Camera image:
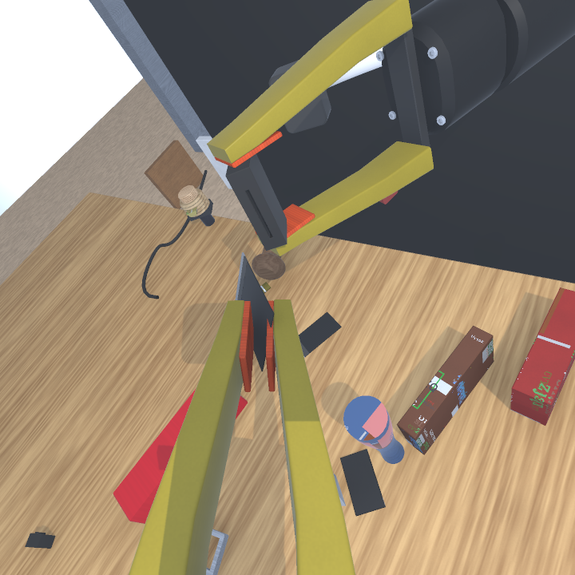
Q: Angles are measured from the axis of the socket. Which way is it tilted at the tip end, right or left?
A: left
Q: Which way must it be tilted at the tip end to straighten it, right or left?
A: right
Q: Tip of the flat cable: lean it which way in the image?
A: Right
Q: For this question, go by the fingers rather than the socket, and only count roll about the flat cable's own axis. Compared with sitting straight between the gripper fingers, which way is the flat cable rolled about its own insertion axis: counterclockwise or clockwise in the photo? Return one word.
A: clockwise
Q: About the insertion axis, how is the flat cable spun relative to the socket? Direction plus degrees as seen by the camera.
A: CW 35°
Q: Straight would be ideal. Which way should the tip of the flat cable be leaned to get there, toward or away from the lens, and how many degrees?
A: Toward the lens, 14°
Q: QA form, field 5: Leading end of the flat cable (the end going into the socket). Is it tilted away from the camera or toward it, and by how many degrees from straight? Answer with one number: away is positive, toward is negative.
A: 14°
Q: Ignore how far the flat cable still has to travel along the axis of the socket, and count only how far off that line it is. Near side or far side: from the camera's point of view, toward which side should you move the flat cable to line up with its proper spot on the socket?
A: Near side
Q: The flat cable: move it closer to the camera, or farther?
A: Closer
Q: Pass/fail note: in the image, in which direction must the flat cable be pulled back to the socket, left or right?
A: Right
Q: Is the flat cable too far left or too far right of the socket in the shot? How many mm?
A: Left, 6.5 mm
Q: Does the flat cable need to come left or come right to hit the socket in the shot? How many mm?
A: Right, 6.5 mm
